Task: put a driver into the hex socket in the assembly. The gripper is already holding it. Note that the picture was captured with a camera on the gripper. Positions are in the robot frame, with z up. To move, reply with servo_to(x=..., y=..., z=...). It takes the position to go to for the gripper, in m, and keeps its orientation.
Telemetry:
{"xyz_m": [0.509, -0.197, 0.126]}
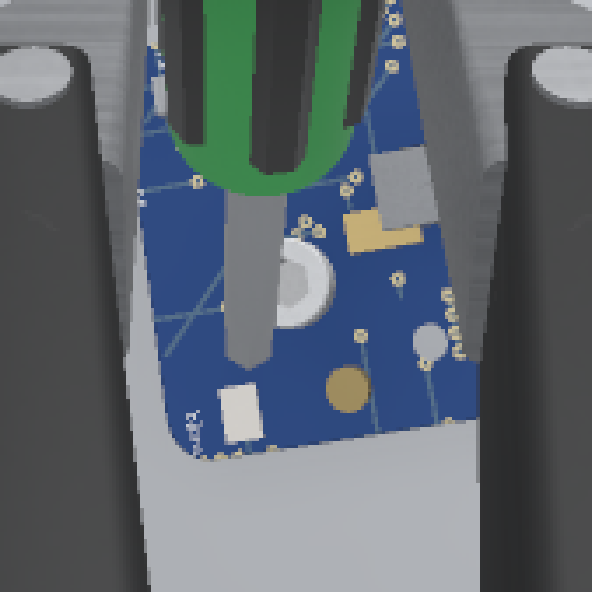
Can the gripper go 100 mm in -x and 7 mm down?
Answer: servo_to(x=0.409, y=-0.197, z=0.119)
